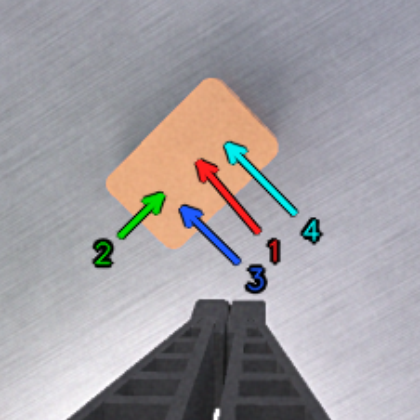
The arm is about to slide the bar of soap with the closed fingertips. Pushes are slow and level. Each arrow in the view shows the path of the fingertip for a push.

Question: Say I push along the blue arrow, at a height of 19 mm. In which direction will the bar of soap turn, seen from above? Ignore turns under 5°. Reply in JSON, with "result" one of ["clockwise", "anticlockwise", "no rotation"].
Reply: {"result": "clockwise"}
